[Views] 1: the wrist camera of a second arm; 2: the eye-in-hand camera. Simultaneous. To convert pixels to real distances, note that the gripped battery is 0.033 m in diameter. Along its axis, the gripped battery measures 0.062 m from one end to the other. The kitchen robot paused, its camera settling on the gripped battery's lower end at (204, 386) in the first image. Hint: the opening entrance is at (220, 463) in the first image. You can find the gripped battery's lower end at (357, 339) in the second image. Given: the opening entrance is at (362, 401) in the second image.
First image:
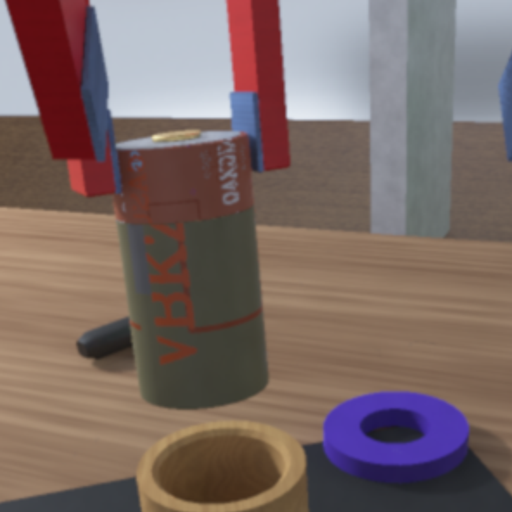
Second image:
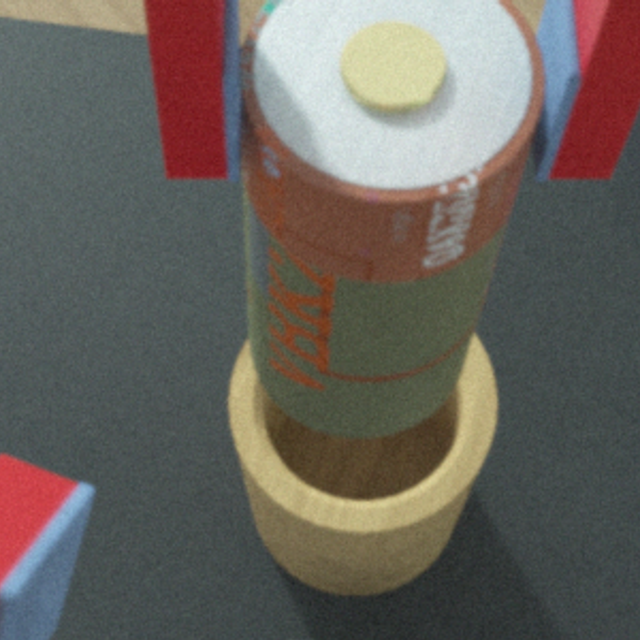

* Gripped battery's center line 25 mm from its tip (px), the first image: (193, 290)
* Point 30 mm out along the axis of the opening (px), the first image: (209, 362)
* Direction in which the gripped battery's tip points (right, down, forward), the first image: [0.10, 0.93, 0.35]
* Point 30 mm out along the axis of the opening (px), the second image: (367, 337)
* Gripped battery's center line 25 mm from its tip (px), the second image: (369, 250)
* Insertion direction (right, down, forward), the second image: [0.04, 0.22, 0.97]
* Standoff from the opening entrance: 22 mm
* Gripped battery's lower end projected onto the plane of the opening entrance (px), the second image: (354, 386)
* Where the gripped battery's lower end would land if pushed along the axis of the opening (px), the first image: (212, 460)

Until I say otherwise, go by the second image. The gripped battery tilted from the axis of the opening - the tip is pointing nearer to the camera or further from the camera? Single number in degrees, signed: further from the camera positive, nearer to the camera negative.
-8

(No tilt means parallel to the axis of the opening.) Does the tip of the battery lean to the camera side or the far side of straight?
It leans to the camera side, by 8°.

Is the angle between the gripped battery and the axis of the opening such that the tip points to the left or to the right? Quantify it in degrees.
2 degrees left

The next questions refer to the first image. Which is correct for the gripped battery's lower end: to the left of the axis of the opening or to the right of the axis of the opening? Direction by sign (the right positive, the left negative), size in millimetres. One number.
-2

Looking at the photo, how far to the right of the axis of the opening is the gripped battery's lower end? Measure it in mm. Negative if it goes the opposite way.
-2

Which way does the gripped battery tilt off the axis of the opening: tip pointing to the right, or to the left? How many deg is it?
0 degrees

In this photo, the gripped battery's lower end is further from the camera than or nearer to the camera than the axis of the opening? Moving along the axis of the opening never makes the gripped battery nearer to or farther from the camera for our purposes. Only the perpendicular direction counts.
Further

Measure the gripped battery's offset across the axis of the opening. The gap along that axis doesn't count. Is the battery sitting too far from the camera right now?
Yes
